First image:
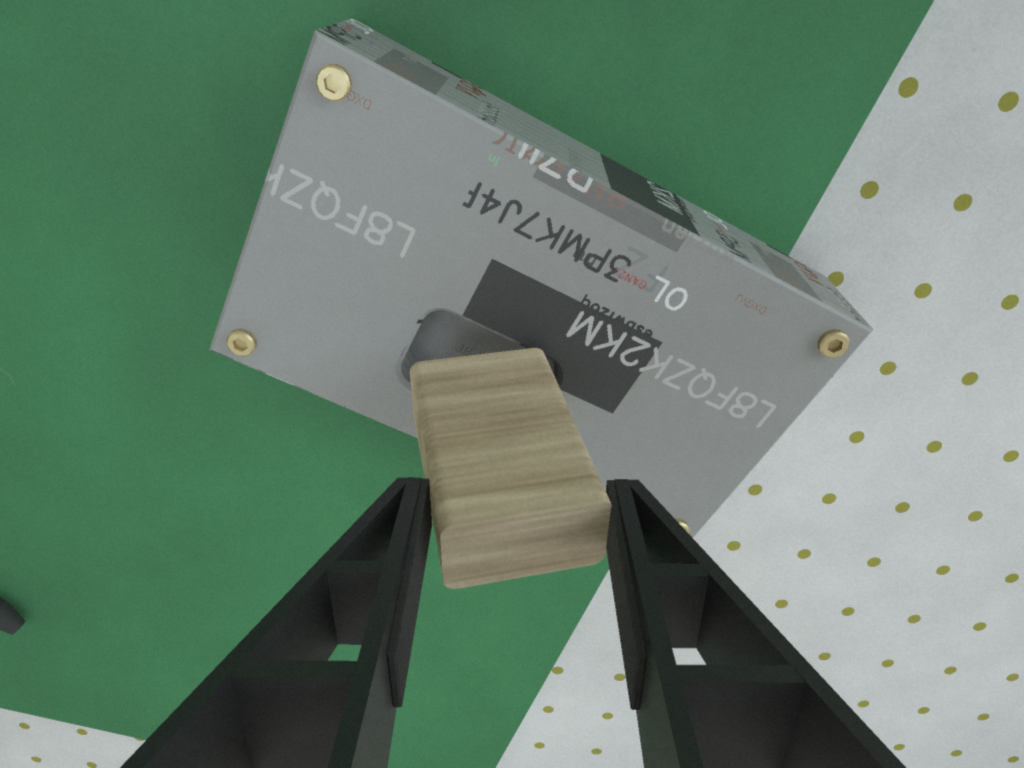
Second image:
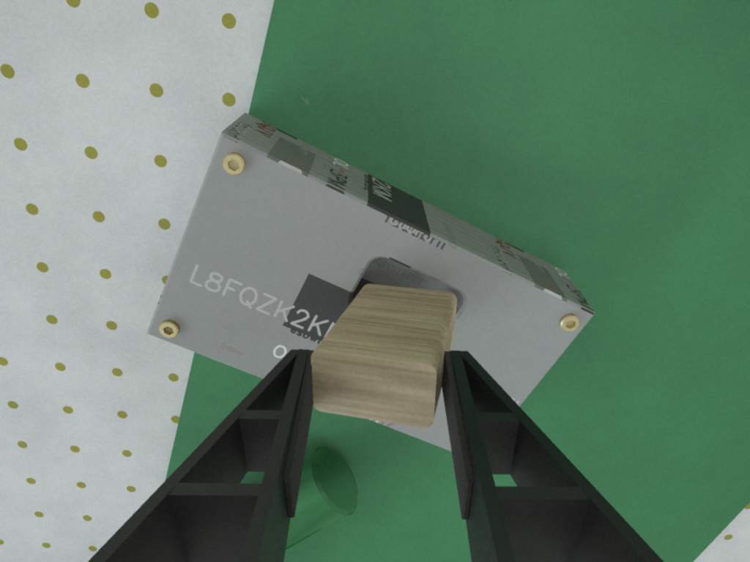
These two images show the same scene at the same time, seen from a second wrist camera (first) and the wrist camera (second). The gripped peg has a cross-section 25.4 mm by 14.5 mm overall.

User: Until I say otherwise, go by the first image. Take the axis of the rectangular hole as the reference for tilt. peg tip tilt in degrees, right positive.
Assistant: -15
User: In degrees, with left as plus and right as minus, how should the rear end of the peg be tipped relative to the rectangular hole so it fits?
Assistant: +15°
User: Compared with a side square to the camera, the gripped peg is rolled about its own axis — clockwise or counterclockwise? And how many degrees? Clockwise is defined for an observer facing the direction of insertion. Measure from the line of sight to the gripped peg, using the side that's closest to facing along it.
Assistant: 12° clockwise
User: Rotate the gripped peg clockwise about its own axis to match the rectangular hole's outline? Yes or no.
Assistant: yes
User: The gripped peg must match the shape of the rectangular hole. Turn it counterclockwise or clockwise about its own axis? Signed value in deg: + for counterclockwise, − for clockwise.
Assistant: -27
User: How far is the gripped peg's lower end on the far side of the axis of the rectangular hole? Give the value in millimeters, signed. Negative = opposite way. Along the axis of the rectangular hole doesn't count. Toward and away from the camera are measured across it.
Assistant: -0.5
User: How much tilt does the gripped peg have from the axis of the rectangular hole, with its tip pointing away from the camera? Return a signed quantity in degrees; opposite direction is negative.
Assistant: -5
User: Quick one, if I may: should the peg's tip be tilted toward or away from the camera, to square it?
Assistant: Away
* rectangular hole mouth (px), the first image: (479, 373)
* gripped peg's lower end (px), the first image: (478, 385)
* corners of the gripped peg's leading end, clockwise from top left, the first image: (408, 362), (544, 346), (541, 406), (414, 423)
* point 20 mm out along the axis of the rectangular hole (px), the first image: (471, 431)
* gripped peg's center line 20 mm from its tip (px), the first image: (500, 456)
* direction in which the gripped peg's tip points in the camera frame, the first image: [-0.22, -0.60, 0.77]
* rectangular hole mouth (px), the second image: (407, 301)
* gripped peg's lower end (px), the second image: (407, 313)
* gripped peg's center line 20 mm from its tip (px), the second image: (392, 345)
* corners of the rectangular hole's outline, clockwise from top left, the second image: (375, 253), (469, 297), (436, 345), (346, 306)
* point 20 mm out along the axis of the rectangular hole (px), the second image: (412, 342)
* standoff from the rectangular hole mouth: 5.3 mm
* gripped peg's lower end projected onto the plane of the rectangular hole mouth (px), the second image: (406, 303)
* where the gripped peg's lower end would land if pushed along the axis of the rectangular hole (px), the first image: (480, 371)
